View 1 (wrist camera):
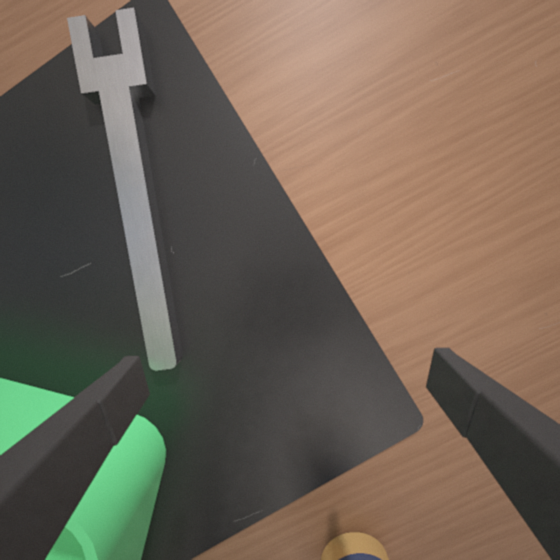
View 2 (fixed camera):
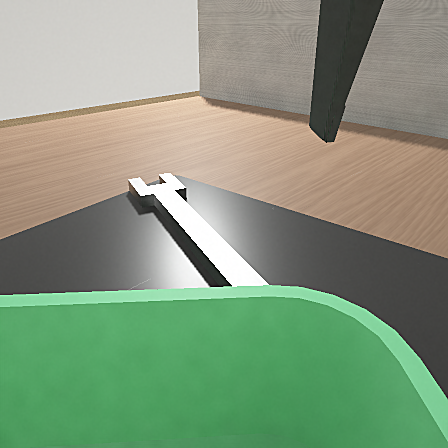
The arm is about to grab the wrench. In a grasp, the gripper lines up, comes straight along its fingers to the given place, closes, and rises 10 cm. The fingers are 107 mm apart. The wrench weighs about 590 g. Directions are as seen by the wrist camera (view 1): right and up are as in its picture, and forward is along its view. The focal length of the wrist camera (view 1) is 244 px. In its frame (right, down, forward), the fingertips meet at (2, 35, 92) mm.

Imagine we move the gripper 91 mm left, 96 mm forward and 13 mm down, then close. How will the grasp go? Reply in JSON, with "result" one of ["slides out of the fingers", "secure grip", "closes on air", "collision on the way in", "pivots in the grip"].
{"result": "pivots in the grip"}

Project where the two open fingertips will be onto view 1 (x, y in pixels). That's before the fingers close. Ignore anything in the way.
(97, 343) and (234, 339)

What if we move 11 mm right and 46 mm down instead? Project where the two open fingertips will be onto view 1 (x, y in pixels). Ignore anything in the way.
(174, 496) and (457, 490)

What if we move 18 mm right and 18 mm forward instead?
(206, 360) and (444, 353)

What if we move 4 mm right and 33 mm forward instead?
(187, 350) and (396, 344)

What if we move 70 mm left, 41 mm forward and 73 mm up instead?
(59, 213) and (253, 206)

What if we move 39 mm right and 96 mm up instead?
(247, 124) and (532, 112)

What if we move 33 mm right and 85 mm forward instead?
(254, 329) and (402, 325)

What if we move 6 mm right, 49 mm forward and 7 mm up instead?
(202, 331) and (388, 325)
